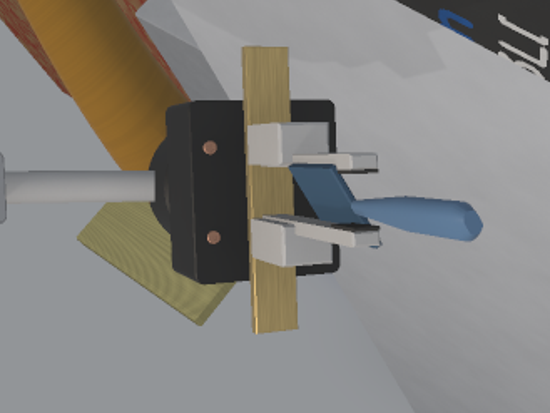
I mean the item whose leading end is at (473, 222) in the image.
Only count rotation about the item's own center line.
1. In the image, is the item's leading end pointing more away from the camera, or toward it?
Toward

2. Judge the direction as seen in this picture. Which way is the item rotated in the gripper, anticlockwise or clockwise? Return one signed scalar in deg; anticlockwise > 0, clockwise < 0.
30

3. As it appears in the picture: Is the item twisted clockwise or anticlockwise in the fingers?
Anticlockwise

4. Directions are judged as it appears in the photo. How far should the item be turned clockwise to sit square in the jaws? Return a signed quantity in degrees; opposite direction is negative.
30
